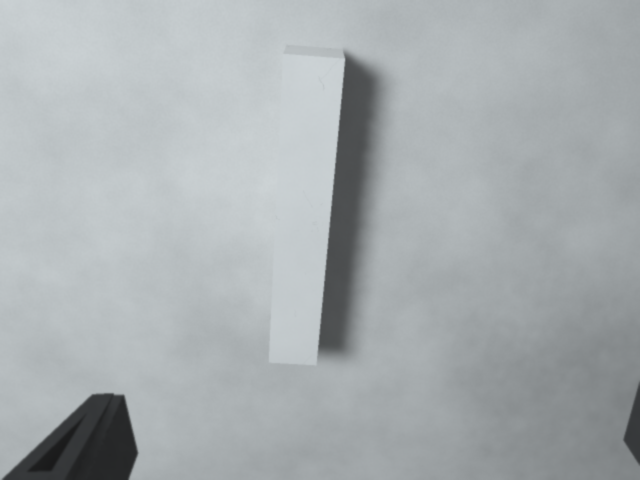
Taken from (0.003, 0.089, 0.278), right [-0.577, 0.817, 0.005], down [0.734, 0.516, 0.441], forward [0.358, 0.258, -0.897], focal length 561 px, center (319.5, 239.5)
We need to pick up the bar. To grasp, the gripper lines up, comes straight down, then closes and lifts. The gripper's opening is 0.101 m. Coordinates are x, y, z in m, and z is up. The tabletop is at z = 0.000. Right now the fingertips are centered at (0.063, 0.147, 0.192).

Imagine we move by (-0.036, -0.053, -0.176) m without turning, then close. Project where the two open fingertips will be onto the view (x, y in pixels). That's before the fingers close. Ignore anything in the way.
(178, 24) and (409, 16)

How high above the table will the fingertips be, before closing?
0.016 m

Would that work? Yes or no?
No

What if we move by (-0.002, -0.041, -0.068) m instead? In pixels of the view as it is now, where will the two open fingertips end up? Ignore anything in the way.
(78, 187) and (423, 176)
